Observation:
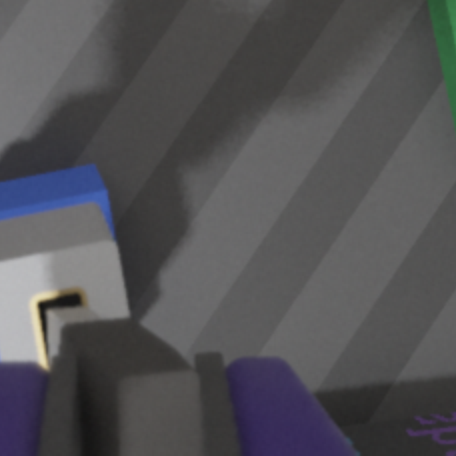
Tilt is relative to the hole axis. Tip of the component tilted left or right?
Left

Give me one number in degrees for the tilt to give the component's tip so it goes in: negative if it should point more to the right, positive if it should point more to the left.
-10.5°

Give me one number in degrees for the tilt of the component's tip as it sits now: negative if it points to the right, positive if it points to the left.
+10.5°

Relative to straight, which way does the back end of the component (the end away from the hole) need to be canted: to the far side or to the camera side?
Far side

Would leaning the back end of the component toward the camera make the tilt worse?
Yes

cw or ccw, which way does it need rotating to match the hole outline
ccw

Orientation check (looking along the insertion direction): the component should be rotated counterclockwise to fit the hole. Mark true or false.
True
